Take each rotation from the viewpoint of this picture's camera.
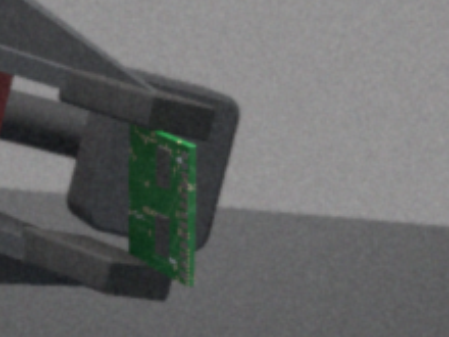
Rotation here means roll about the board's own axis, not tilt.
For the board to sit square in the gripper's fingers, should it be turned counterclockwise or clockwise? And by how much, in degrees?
15° clockwise
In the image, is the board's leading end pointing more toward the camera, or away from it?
Toward
